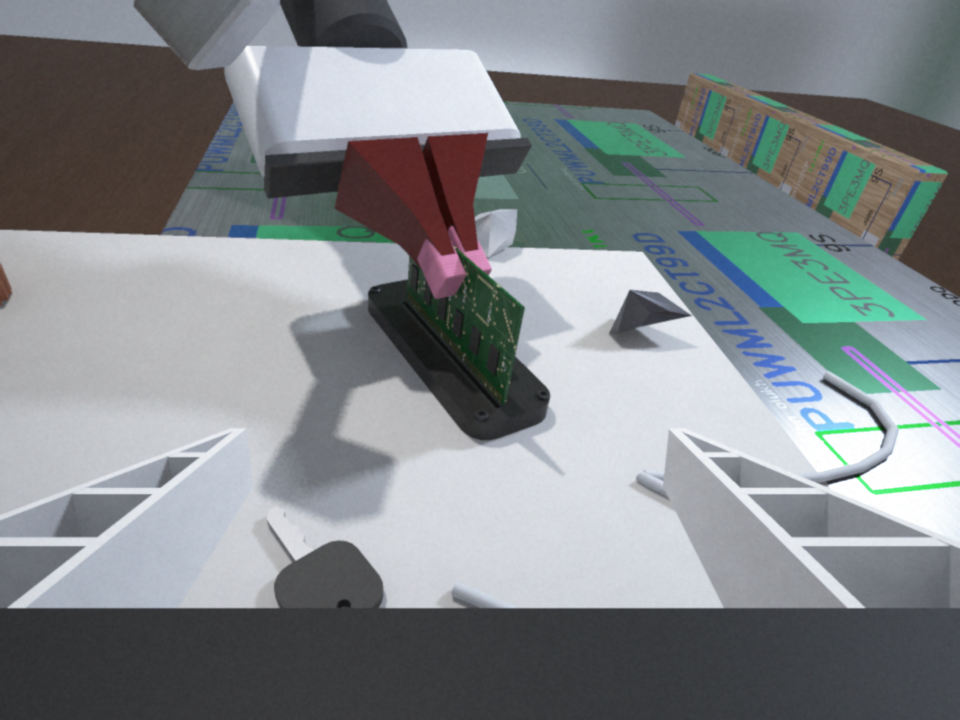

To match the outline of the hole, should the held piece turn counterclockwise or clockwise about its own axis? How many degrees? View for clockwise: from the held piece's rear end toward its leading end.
0°

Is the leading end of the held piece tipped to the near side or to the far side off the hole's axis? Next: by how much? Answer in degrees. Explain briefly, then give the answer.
If it were straight, the held piece would be seen about 55° from end-on
It's seen about 56° from end-on
Its rear end leans 56 - 55 = 1° to the far side, so its leading end points to the near side
Answer: Near side, 1°

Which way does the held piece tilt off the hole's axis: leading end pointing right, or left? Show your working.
Leading end at [450, 345]
30 mm back along its center line: [457, 286]
If it were straight, that would be at [455, 286]
The difference has a component of 2.1 px right
At about 2.41 px/mm, that's 2.1 / 2.41 = 0.9 mm
Its rear end leans asin(0.9 / 30) = 2° that way, so its leading end points left
Answer: Left

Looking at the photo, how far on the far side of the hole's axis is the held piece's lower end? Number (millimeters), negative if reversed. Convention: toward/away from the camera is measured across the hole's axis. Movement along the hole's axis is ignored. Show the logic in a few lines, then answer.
Leading end at [450, 345], hole at [446, 348]
Gap along the axis ≈ 3.1 mm
Pushed straight in, it lands at [450, 351]
Its miss has a component of 1.9 px to the near side
Scale that way ≈ 1.28 px/mm
Offset = 1.9 / 1.28 = 1.5 mm
Answer: -1.5

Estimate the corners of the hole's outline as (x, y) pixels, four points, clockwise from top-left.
[403, 303], [407, 302], [498, 404], [494, 406]

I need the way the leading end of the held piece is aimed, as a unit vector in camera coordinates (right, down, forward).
[-0.13, 0.81, 0.58]
